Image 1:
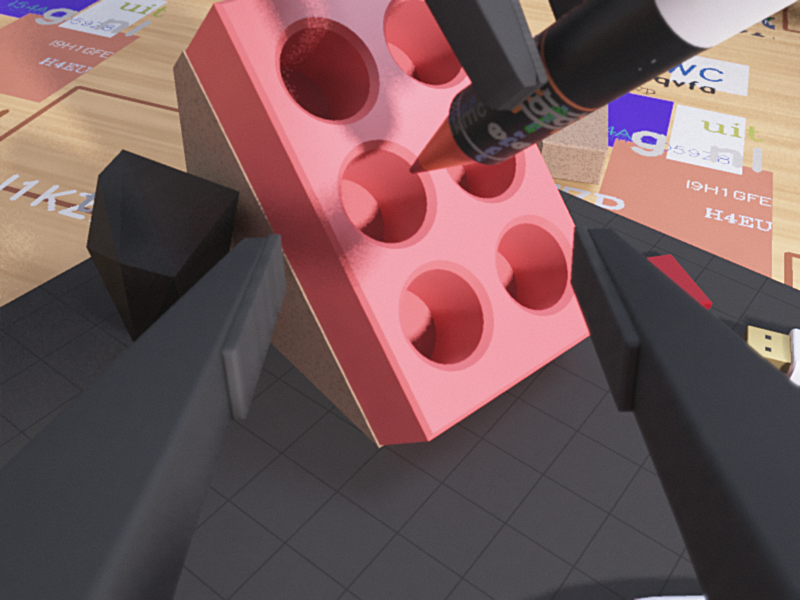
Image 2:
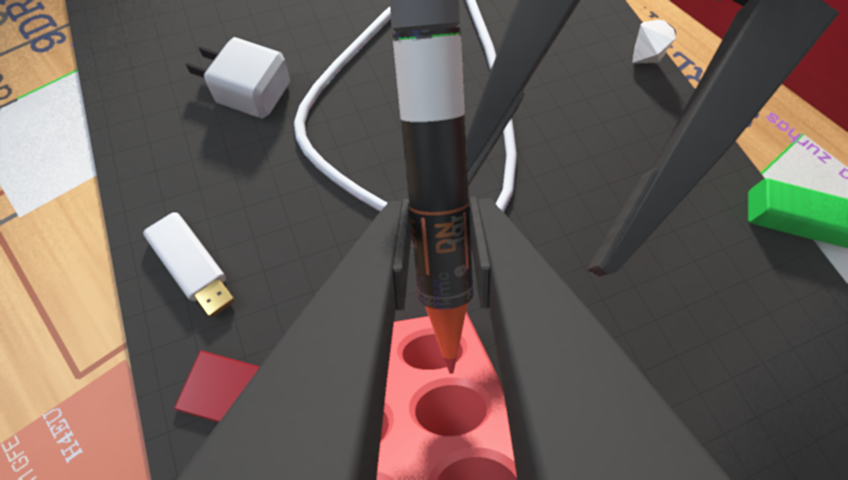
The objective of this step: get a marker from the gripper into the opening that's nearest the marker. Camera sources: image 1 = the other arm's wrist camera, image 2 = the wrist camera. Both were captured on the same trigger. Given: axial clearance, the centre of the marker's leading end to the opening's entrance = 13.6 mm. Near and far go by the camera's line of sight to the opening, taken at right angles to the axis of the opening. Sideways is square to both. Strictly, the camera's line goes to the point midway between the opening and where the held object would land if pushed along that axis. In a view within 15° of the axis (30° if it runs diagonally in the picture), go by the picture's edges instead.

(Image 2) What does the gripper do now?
It's lined up and straight, so slide it straight in.

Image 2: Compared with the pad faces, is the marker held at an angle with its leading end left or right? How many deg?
right, 3 degrees

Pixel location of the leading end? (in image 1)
[412, 170]

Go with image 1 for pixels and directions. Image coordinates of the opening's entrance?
[388, 193]

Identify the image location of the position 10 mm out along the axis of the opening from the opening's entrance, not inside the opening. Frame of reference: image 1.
[410, 180]

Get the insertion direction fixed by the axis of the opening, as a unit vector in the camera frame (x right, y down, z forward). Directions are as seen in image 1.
[-0.49, 0.19, 0.85]

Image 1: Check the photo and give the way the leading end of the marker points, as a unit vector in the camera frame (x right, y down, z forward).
[-0.49, 0.18, 0.85]

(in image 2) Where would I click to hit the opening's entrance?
[450, 404]

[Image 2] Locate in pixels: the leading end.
[451, 372]

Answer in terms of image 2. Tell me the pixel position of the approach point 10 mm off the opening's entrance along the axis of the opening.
[448, 379]

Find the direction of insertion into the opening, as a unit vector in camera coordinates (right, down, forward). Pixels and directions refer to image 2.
[0.08, 0.92, 0.39]

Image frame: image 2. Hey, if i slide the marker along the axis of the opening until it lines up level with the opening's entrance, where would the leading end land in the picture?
[454, 407]

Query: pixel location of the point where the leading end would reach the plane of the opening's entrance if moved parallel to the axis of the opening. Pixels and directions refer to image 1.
[383, 189]
